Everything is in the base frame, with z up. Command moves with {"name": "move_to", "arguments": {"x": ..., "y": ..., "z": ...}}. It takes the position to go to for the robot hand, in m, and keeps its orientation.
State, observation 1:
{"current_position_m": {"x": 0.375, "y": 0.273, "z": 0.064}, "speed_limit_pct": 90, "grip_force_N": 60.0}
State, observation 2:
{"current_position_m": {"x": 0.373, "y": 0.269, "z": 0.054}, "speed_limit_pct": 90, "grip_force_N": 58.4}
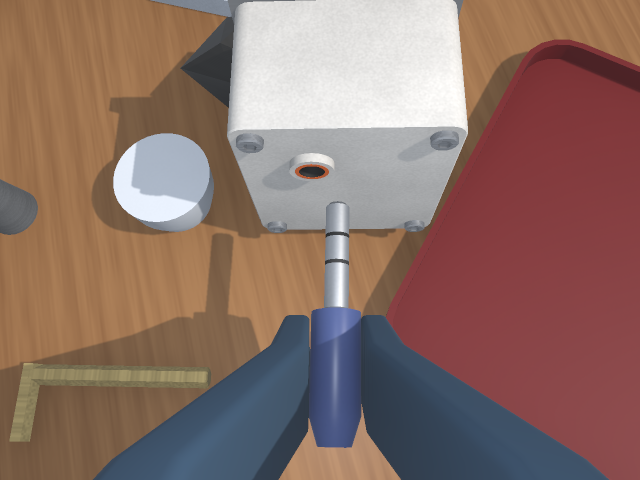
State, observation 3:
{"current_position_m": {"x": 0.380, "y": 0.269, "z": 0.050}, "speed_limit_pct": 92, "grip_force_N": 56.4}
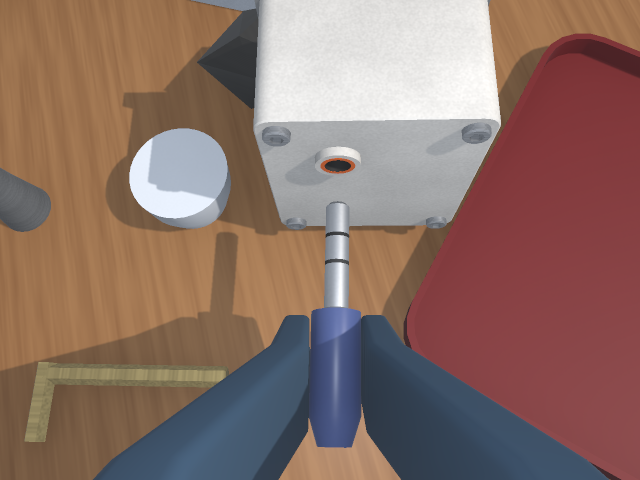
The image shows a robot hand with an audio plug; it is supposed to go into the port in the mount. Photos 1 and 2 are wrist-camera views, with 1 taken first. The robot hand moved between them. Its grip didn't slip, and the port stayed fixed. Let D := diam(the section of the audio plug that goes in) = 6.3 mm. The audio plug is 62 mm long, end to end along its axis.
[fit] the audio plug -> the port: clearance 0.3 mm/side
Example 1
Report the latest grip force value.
56.4 N
